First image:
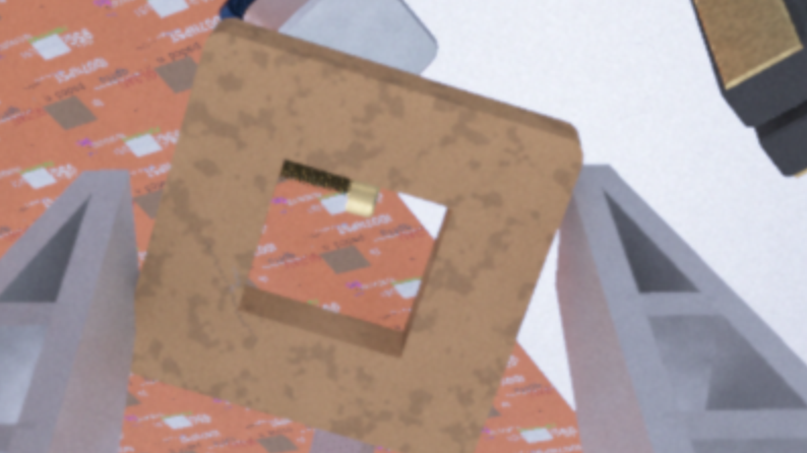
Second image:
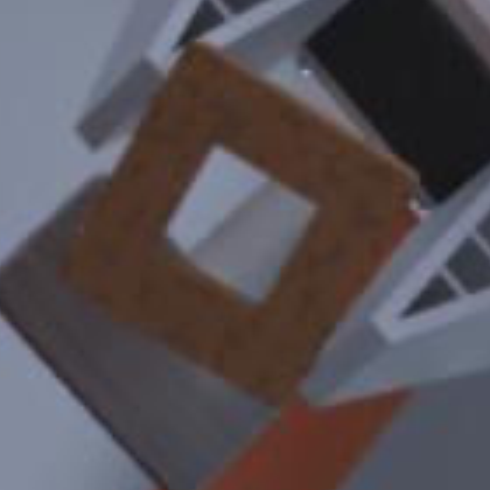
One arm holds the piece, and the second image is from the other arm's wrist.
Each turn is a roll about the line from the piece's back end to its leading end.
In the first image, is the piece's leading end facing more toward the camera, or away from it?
away
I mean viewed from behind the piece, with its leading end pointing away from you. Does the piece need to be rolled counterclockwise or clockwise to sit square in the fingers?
counterclockwise
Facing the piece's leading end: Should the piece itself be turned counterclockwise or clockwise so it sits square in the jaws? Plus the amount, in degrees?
clockwise, 17 degrees
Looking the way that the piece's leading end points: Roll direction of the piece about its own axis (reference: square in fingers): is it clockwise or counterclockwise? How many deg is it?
clockwise, 17 degrees
